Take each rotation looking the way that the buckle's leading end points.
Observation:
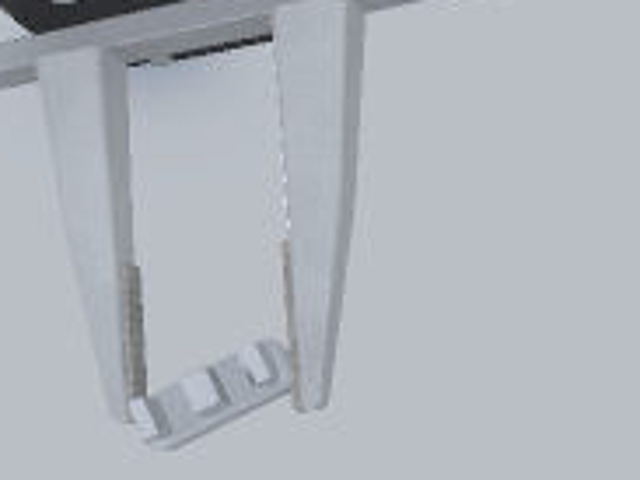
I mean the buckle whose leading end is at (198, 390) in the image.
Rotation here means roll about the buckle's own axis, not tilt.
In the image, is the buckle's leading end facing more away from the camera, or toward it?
Toward
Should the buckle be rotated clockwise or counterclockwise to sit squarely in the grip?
Counterclockwise
